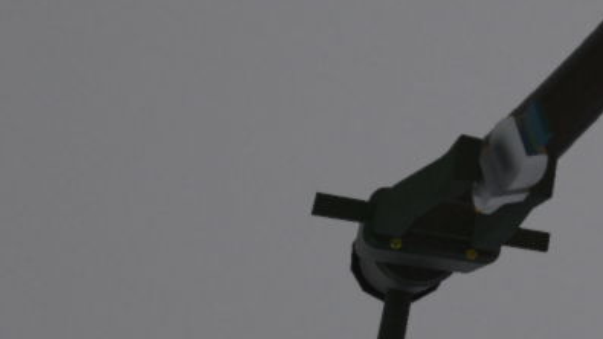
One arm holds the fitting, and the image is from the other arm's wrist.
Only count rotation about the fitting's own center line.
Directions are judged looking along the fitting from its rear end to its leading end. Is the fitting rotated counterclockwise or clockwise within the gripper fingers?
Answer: clockwise
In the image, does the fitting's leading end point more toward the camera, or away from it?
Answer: toward
